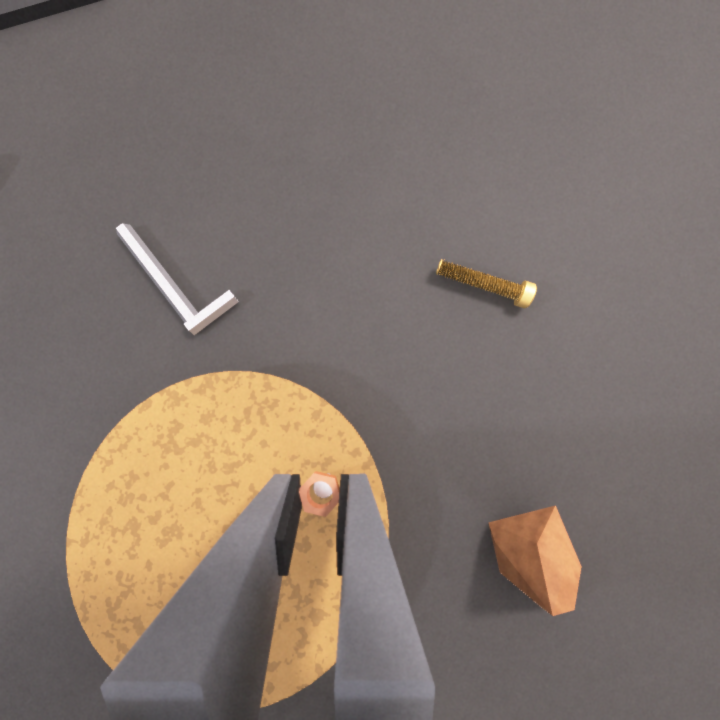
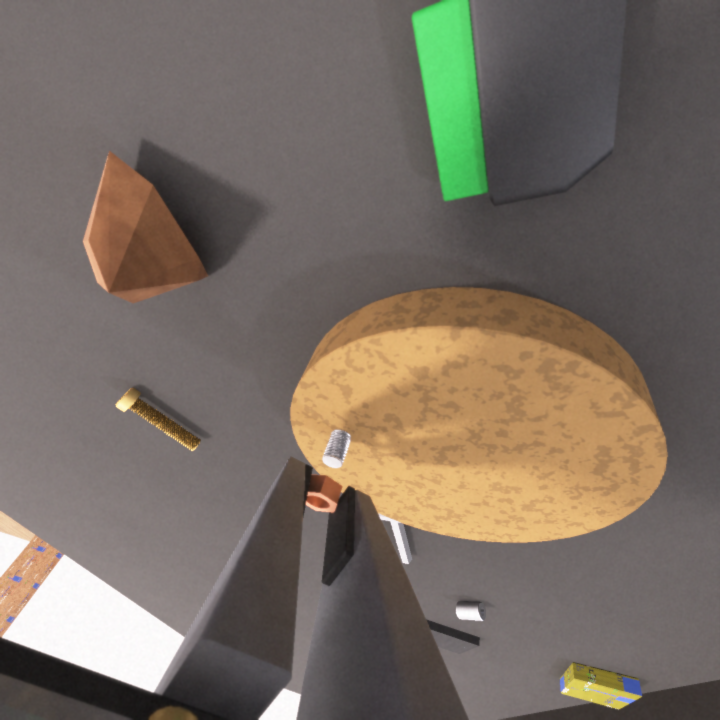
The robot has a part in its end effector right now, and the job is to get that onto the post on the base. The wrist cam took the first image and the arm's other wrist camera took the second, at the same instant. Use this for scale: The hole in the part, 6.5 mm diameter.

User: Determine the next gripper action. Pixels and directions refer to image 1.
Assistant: It's lined up and straight, so push it straight on.
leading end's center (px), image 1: [321, 491]
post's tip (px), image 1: [323, 487]
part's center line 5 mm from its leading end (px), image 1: [319, 494]
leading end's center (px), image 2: [324, 484]
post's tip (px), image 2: [332, 462]
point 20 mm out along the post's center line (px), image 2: [307, 534]
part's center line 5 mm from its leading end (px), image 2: [317, 501]
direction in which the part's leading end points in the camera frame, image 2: [0.25, -0.68, 0.69]
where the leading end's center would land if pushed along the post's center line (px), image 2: [331, 462]
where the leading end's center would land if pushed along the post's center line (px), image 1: [324, 487]
